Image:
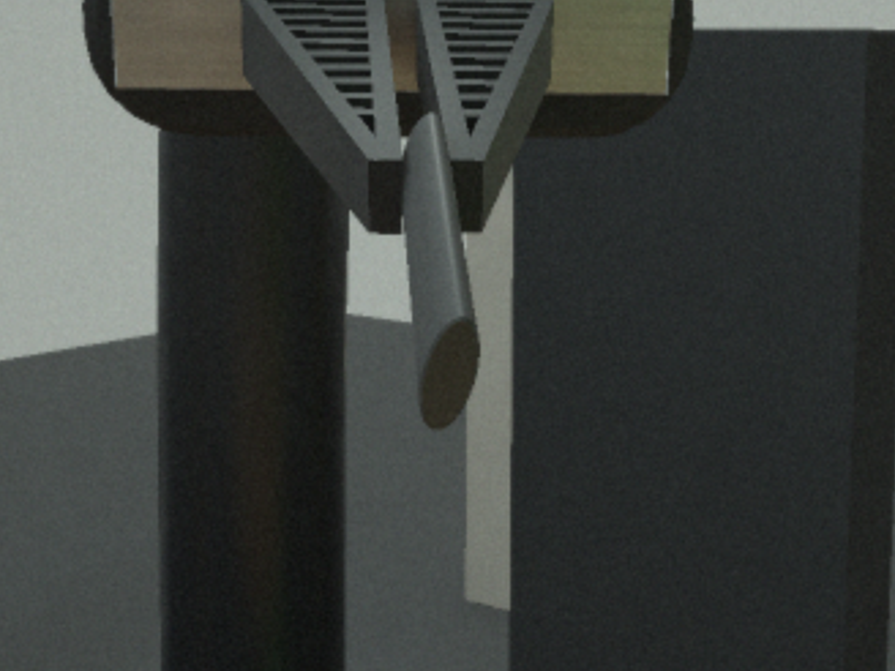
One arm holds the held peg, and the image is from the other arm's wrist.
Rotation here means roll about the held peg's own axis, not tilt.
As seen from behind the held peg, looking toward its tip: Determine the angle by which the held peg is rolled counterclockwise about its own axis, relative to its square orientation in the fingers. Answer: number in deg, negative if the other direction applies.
11
